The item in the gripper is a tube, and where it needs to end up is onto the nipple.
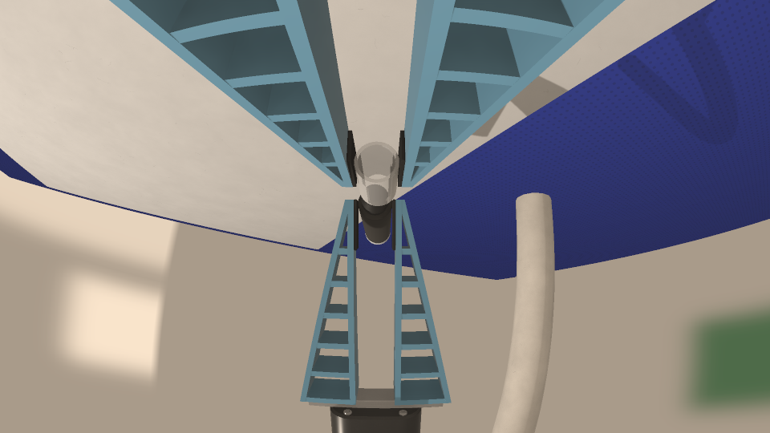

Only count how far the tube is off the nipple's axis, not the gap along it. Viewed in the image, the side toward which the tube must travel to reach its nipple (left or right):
Left

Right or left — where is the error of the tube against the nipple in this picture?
Right
